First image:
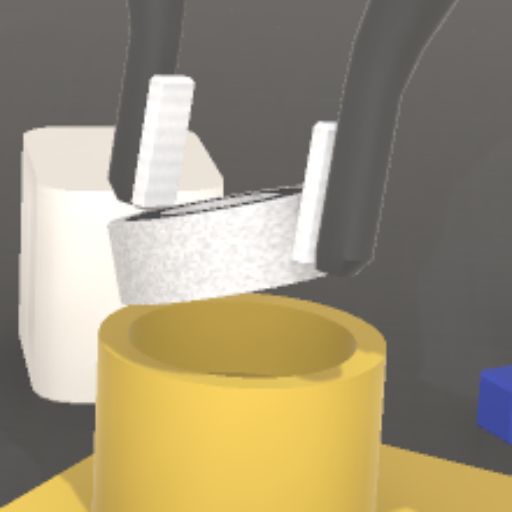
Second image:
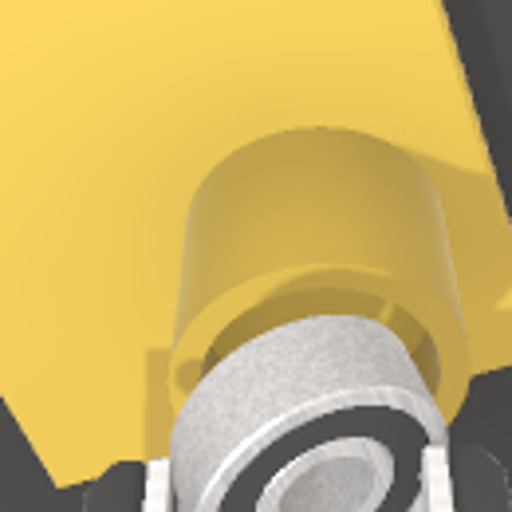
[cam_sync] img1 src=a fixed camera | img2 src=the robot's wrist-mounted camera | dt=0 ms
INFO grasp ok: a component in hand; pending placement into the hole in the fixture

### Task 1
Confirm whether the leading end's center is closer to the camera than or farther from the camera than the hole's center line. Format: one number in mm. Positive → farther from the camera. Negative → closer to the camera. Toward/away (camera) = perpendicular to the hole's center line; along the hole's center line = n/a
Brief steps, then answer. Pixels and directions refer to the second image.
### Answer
The second image: leading end at (295, 416), hole at (321, 379)
The first image: leading end at (233, 283), hole at (241, 337)
Let g be the gap along the axis, d the offset away from the second image's camera, and s the offset to the right in the second image
s ≈ -2.5 mm
In the second image it looks 2.9 mm out along the axis: 0.75 g + 0.66 d + 0.01 s = 2.9
In the first image it looks -1.1 mm across the axis (right is positive): 0.69 d - 0.73 s = -1.1
Solving: g = 7.6 mm, d = -4.2 mm
Answer: -4.2

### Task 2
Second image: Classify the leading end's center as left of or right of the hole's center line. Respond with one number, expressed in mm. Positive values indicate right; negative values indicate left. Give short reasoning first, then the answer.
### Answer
Leading end at (295, 416), hole at (321, 379)
Gap along the axis ≈ 7.6 mm
Pushed straight in, it lands at (294, 349)
Its miss has a component of 25.9 px left
Scale that way ≈ 10.19 px/mm
Offset = 25.9 / 10.19 = 2.5 mm
Answer: -2.5

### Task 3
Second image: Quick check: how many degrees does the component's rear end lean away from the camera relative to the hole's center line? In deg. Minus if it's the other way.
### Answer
0

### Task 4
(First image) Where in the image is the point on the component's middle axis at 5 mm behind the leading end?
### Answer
(224, 235)

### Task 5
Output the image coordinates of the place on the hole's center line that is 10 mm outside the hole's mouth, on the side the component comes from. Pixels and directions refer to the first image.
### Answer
(246, 247)

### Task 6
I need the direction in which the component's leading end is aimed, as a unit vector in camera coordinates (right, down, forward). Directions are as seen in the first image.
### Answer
[0.18, 0.98, 0.04]

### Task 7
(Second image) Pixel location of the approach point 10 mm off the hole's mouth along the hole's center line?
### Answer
(324, 471)

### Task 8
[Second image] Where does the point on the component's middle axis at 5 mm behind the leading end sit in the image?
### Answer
(313, 462)

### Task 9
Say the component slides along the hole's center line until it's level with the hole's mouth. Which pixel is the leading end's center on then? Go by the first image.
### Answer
(229, 352)

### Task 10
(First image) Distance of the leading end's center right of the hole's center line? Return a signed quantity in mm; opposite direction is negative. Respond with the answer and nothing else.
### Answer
-1.1

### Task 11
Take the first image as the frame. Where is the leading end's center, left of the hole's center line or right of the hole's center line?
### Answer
Left
